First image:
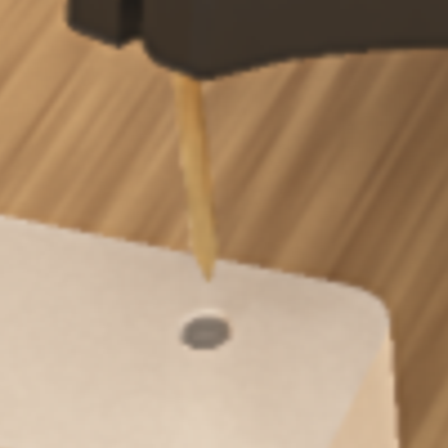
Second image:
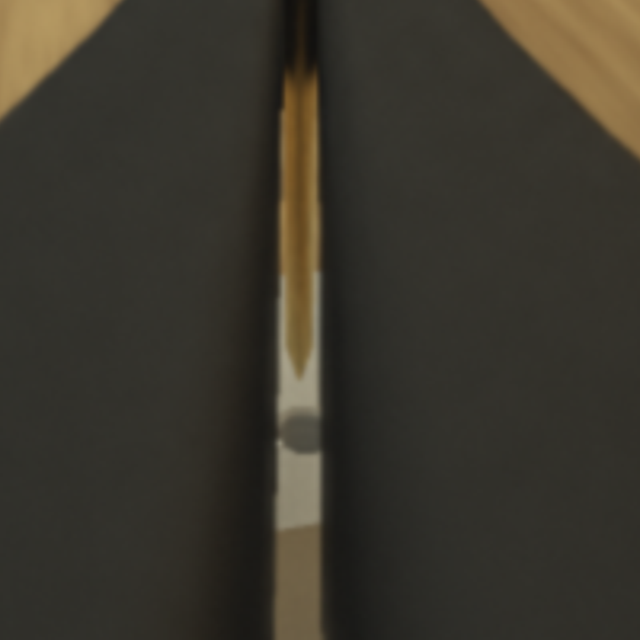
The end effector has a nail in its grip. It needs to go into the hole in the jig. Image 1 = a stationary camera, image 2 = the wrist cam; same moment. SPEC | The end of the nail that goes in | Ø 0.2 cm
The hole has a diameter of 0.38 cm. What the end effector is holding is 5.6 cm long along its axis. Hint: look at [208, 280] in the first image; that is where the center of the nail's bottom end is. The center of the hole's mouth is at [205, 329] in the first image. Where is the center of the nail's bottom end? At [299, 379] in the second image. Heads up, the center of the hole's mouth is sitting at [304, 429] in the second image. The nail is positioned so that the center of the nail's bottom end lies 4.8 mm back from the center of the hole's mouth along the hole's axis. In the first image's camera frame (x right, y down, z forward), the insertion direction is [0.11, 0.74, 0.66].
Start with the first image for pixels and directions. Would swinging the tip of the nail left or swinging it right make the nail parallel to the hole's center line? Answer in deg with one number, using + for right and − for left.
0
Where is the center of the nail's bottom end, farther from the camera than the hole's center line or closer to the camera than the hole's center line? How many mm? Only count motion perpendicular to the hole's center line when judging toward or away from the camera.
0 mm
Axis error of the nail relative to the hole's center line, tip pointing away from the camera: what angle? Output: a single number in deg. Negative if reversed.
0
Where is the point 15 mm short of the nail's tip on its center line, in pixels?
[192, 126]
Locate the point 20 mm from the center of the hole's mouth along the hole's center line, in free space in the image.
[183, 125]
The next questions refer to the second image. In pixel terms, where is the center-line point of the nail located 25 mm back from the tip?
[300, 60]
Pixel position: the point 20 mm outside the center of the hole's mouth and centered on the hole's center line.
[306, 188]
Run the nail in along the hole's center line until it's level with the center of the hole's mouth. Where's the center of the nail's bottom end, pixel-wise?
[298, 434]
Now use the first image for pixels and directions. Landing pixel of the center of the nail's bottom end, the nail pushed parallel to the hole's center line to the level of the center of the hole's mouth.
[213, 327]
